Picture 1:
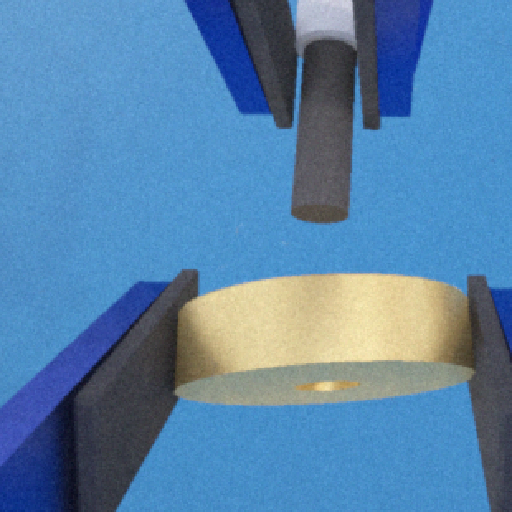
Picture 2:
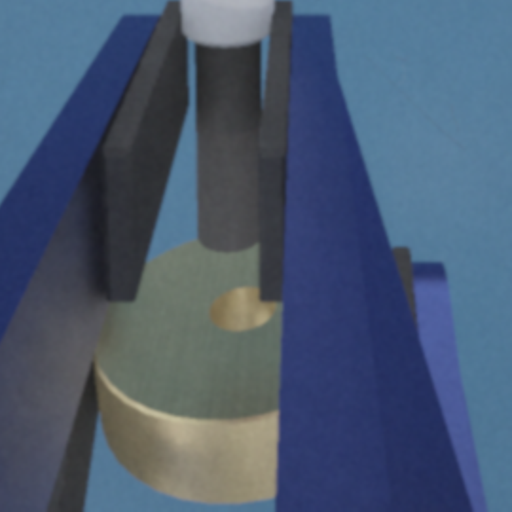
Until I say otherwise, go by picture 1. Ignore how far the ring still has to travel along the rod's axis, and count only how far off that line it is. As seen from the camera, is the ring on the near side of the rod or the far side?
far

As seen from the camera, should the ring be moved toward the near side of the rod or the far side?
near

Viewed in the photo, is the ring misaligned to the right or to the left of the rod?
Right

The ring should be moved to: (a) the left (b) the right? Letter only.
a

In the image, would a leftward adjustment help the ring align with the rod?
Yes

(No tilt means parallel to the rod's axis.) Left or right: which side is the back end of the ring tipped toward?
Right
